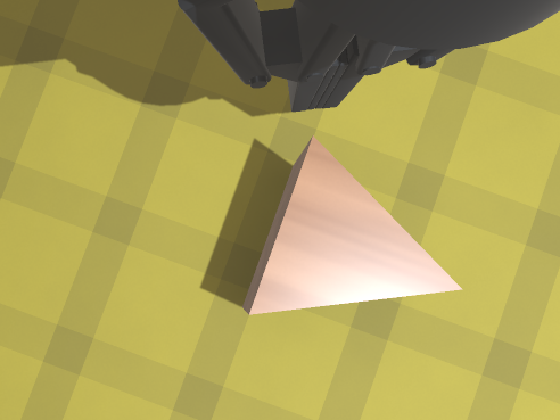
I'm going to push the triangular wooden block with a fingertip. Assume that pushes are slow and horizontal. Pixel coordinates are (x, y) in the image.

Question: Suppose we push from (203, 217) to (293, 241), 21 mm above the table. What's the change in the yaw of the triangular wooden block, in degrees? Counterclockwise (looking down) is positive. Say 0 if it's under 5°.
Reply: 0
